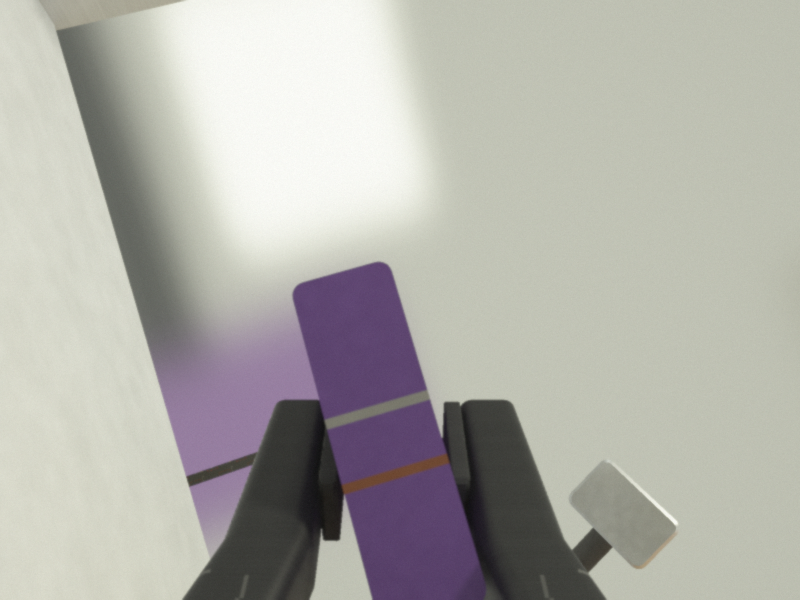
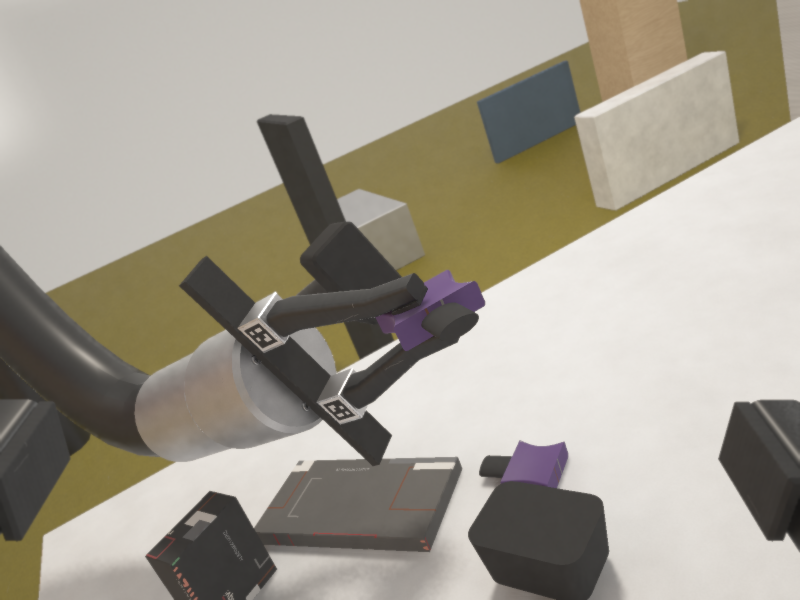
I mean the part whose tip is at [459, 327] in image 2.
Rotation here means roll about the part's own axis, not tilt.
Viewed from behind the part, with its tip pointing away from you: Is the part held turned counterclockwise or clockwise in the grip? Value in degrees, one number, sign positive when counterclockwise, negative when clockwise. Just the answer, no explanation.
16
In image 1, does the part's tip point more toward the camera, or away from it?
Away
